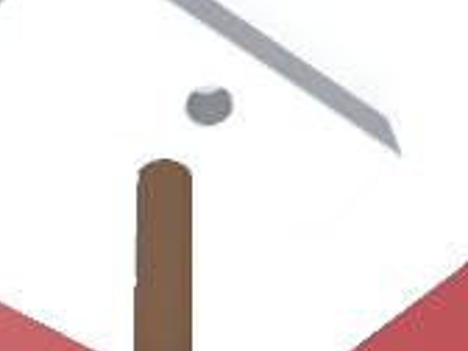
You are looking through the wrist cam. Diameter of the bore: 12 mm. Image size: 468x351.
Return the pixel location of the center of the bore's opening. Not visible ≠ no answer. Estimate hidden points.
[209, 106]
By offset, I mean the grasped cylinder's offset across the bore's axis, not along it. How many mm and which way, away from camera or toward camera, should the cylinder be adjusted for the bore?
7.5 mm away from the camera.
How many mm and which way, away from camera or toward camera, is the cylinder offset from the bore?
7.5 mm toward the camera.
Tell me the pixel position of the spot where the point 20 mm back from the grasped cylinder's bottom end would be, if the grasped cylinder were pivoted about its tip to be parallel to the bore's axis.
[165, 227]
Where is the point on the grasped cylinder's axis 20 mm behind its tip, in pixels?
[163, 253]
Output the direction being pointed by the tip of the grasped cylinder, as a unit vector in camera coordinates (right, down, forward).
[0.06, -0.90, 0.43]
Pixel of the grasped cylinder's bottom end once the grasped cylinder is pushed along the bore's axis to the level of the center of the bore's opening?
[163, 84]
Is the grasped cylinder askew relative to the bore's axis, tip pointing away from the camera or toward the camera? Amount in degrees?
26° toward
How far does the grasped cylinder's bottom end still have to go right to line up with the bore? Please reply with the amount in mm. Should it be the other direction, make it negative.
11.4
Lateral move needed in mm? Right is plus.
11.4 mm
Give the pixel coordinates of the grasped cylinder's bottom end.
[164, 169]
